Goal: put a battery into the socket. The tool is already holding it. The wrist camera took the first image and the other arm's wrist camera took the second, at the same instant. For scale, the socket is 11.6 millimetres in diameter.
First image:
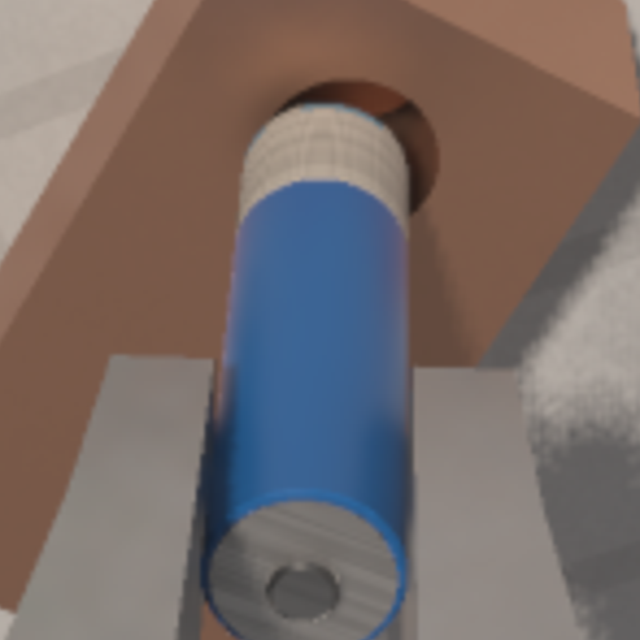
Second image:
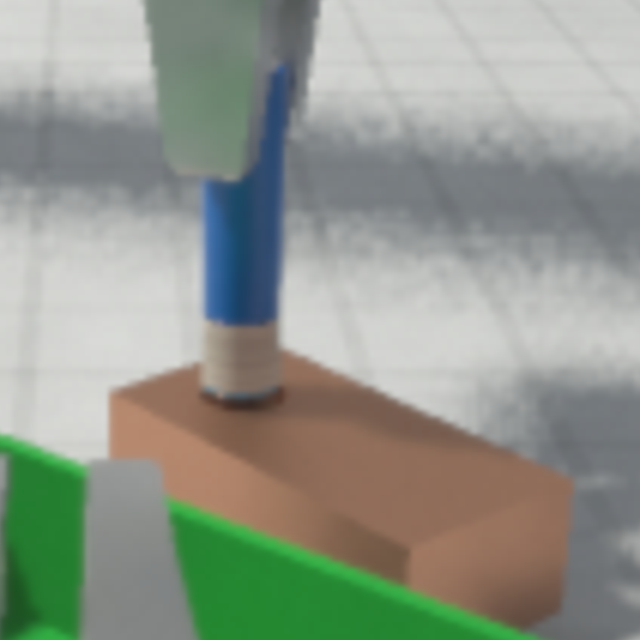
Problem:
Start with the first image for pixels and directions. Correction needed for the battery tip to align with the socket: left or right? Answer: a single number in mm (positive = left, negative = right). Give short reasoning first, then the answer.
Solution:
Tip at (325, 173), socket at (349, 158)
Gap along the axis ≈ 1.8 mm
Pushed straight in, it lands at (326, 160)
Its miss has a component of 23.6 px left
Scale that way ≈ 15.53 px/mm
Offset = 23.6 / 15.53 = 1.5 mm
Answer: -1.5
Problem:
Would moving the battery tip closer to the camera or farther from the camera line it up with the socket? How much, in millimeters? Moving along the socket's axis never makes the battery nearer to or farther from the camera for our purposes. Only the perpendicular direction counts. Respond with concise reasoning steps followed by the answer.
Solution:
The first image: tip at (325, 173), socket at (349, 158)
The second image: tip at (240, 385), socket at (243, 393)
Let g be the gap along the axis, d the offset away from the first image's camera, and s the offset to the right in the first image
s ≈ -1.5 mm
In the first image it looks 1.0 mm out along the axis: 0.48 g + 0.88 d + 0.01 s = 1.0
In the second image it looks 1.0 mm out along the axis: 0.91 g - 0.15 d + 0.38 s = 1.0
Solving: g = 1.8 mm, d = 0.2 mm
Answer: closer, 0.2 mm
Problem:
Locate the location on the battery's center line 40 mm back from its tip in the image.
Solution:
(306, 534)
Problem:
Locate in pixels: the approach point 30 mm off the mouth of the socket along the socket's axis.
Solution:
(338, 415)
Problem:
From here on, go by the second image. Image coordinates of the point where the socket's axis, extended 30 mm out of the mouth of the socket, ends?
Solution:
(249, 179)
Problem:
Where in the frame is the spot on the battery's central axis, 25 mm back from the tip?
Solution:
(242, 206)
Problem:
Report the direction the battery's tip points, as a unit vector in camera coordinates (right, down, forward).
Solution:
[0.01, 0.95, 0.32]
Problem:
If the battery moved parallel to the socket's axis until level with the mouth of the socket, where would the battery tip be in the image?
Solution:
(240, 397)
